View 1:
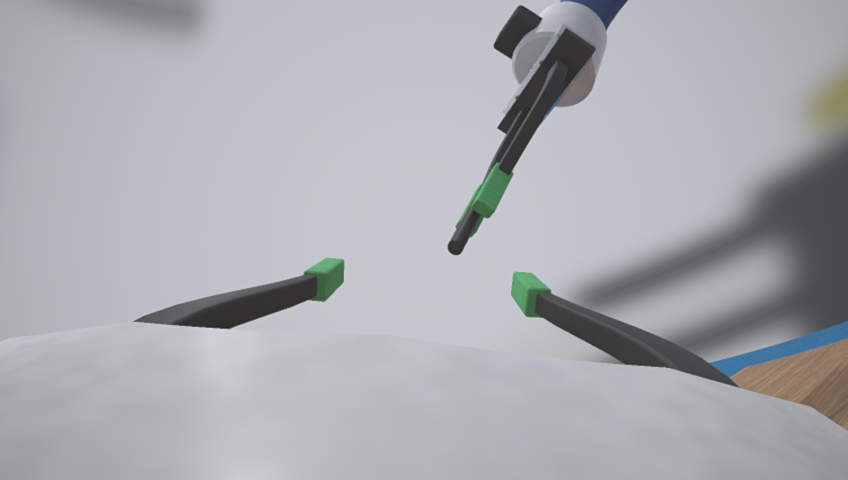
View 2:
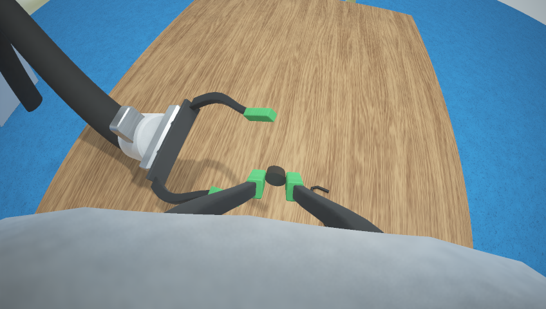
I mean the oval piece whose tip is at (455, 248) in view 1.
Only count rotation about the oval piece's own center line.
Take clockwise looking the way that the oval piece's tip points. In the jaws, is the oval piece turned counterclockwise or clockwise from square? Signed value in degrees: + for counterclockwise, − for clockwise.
-10
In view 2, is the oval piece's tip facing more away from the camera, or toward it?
away
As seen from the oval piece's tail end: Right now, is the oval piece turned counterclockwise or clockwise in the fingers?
clockwise
